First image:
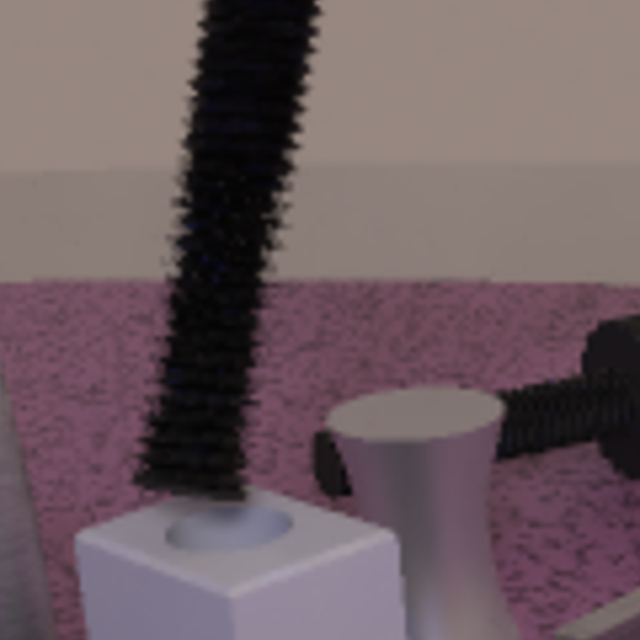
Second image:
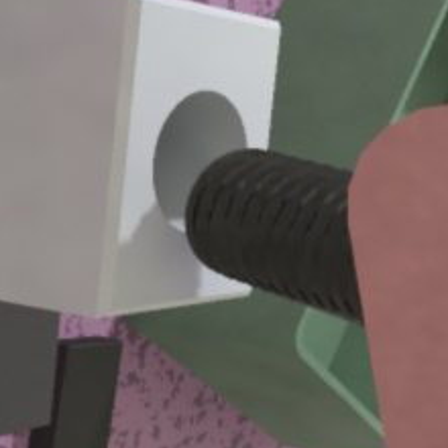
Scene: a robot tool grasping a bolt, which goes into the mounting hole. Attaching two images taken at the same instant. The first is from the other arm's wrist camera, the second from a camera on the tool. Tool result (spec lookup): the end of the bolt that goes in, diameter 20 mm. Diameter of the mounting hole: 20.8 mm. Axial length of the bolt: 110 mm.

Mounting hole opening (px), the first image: (228, 529)
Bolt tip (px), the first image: (188, 492)
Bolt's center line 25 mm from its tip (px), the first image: (211, 338)
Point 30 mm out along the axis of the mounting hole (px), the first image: (207, 349)
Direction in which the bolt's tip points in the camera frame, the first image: [-0.15, 0.96, 0.24]
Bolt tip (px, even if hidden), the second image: (244, 212)
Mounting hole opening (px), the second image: (202, 162)
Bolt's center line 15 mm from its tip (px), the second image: (312, 233)
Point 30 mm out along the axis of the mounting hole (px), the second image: (396, 194)
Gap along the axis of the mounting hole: 5.6 mm
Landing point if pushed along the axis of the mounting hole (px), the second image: (209, 206)
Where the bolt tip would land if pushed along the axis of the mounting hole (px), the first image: (192, 525)

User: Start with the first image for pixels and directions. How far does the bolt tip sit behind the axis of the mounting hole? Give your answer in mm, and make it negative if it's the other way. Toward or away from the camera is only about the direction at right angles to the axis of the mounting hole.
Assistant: 4.0

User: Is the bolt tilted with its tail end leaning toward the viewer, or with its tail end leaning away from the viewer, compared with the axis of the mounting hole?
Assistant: Away

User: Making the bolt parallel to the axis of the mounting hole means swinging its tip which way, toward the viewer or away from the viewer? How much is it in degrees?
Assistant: 13.6° away

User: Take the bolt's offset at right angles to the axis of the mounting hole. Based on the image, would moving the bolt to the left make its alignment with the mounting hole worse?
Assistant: Yes

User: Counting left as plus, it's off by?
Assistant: 5.7 mm

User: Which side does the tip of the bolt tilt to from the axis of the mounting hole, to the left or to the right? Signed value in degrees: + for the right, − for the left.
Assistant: -15.0

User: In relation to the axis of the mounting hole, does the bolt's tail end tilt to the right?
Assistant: Yes

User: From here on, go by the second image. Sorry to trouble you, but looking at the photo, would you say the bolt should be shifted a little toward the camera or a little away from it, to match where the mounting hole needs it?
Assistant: toward

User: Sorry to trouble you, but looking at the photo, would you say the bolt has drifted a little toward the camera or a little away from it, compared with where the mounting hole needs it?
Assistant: away
